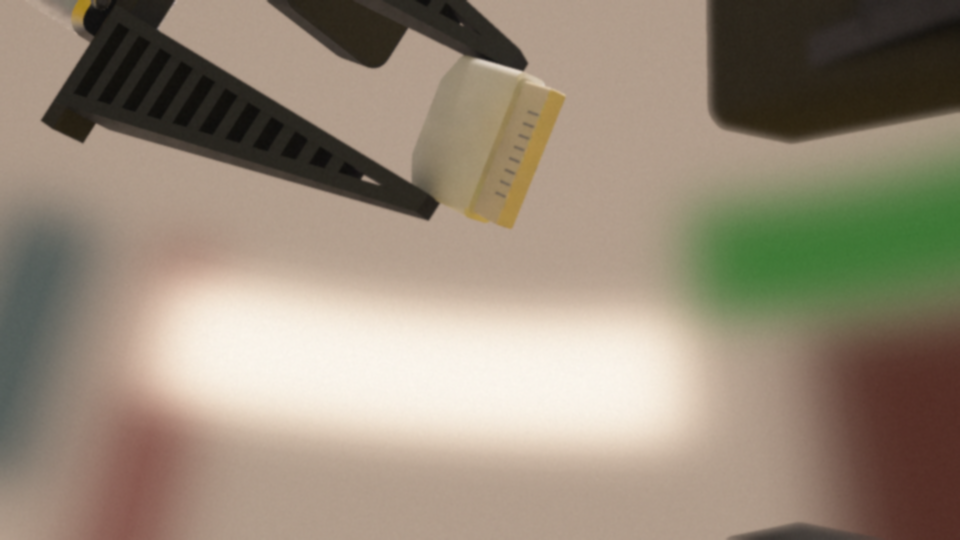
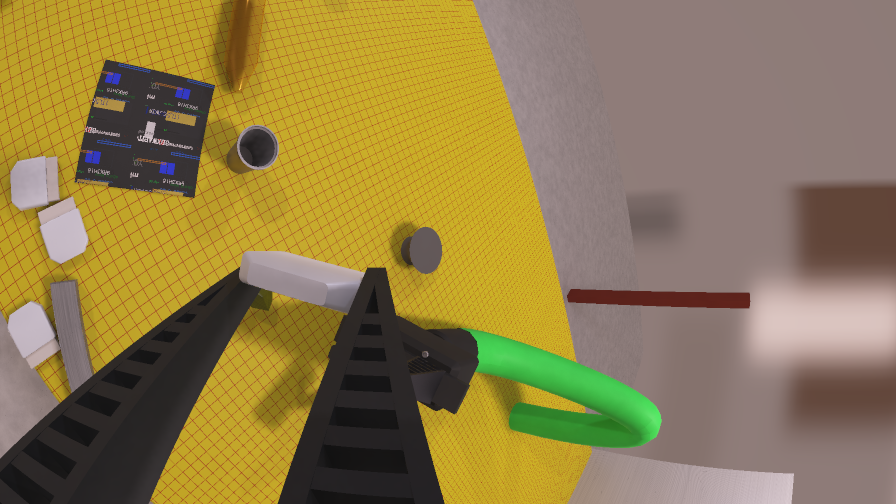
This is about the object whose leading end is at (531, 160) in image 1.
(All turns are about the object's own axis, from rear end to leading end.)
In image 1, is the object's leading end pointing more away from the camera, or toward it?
Toward
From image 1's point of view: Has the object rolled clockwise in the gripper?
No
